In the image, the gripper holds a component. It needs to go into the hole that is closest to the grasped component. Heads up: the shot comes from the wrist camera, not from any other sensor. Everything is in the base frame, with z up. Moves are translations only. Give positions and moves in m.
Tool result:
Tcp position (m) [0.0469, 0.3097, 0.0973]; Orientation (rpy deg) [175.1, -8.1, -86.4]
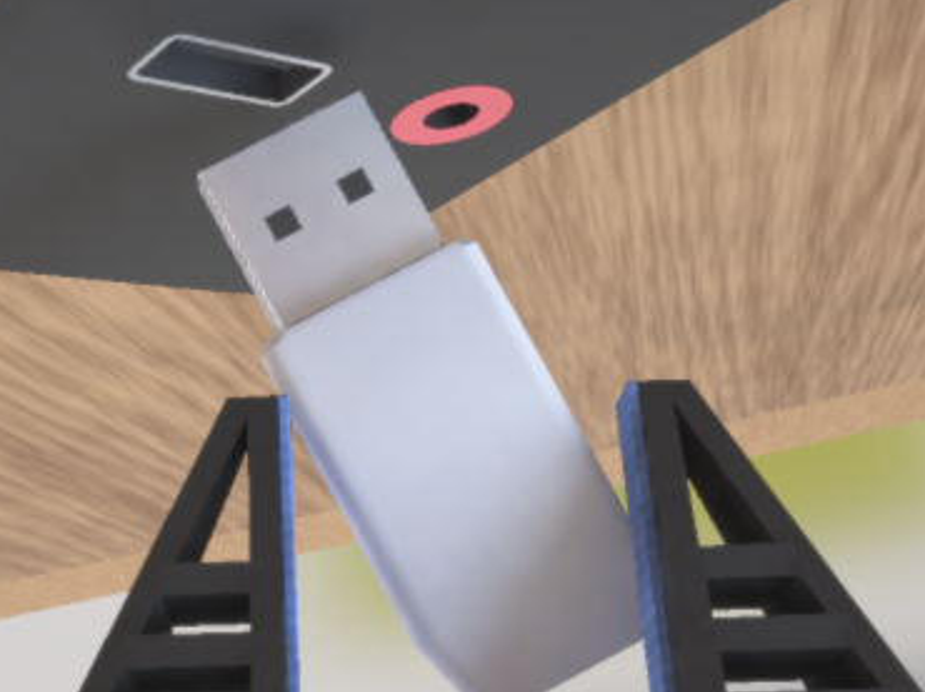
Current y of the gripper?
0.3097 m
